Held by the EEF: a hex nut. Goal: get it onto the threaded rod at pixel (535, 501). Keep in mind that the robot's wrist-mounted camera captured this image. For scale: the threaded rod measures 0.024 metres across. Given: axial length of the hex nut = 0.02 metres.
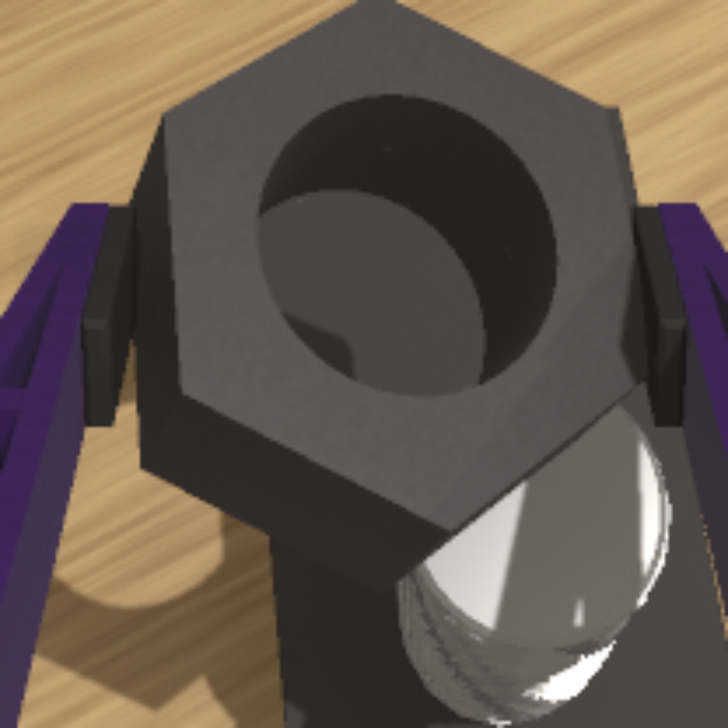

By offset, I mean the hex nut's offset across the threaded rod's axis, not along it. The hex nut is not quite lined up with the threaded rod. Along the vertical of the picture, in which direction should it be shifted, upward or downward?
Downward

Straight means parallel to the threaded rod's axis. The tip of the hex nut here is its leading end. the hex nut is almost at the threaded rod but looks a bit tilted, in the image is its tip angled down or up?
its tip is angled down.

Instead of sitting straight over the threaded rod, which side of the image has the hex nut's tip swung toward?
Left

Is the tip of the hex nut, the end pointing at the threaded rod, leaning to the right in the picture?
No

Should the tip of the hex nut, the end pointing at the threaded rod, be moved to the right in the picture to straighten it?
Yes

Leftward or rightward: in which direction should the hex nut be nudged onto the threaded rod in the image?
Rightward

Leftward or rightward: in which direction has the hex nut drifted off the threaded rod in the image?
Leftward

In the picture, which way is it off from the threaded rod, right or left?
left
